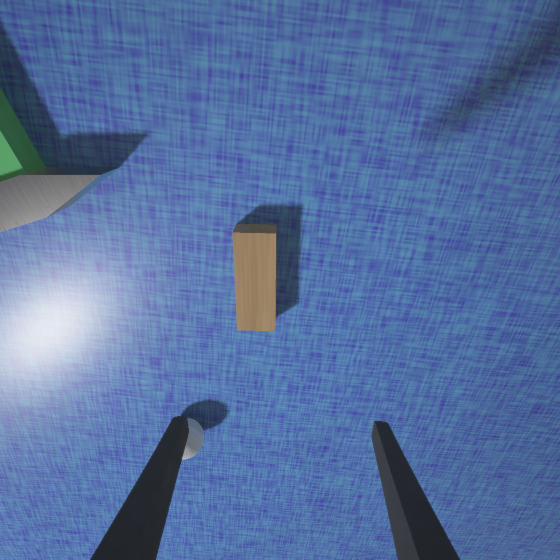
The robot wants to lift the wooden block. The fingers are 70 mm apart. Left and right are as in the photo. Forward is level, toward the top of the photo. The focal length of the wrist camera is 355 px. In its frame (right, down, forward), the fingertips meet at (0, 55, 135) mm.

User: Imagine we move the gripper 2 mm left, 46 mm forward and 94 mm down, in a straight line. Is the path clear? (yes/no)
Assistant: yes

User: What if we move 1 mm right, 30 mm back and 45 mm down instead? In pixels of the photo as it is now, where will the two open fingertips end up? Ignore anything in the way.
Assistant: (218, 394) and (350, 397)

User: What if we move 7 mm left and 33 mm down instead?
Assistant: (190, 365) and (341, 369)

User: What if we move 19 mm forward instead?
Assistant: (182, 386) and (378, 391)

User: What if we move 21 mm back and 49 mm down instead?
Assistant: (215, 376) and (347, 380)

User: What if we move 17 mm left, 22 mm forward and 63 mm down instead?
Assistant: (179, 293) and (316, 296)

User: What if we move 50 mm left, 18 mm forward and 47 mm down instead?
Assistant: (105, 314) and (251, 317)

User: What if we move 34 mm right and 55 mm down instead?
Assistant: (279, 338) and (415, 341)
